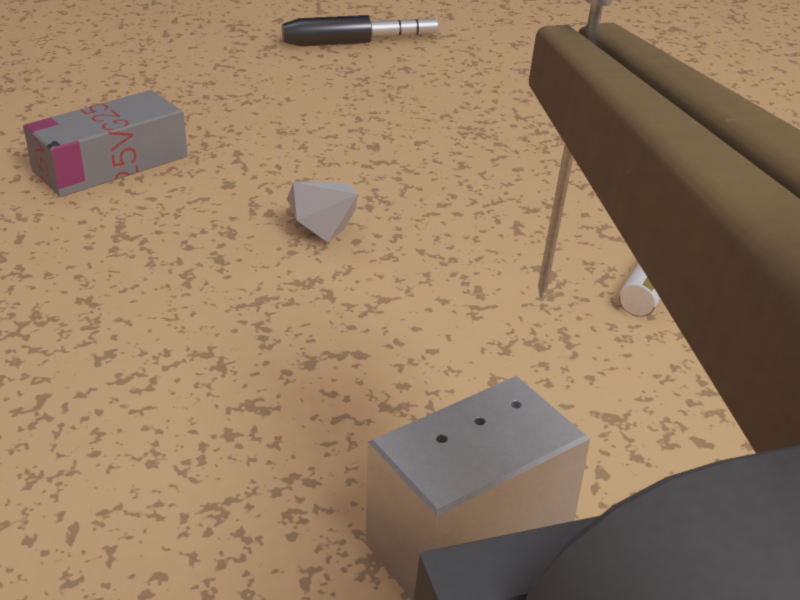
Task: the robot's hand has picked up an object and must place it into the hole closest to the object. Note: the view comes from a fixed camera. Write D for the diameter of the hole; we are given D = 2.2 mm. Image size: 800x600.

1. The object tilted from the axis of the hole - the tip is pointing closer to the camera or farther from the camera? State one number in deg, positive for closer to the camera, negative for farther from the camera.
-0.1
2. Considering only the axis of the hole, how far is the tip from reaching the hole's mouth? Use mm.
27.1 mm
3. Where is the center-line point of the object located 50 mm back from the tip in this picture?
(589, 45)
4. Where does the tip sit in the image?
(540, 298)
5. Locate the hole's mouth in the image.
(516, 404)
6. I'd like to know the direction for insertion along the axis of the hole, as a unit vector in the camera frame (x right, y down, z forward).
[-0.03, 0.81, 0.59]
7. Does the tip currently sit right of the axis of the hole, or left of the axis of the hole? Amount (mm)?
right, 1.9 mm
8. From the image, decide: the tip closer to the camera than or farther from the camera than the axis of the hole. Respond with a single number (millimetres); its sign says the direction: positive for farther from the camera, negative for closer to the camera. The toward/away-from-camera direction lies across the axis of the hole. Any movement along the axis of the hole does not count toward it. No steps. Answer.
-0.5
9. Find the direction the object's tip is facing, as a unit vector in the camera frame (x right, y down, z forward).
[-0.07, 0.80, 0.59]
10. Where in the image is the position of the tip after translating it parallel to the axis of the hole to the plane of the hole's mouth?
(525, 407)
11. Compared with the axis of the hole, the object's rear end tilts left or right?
right
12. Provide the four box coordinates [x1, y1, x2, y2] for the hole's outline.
[510, 400, 521, 407]
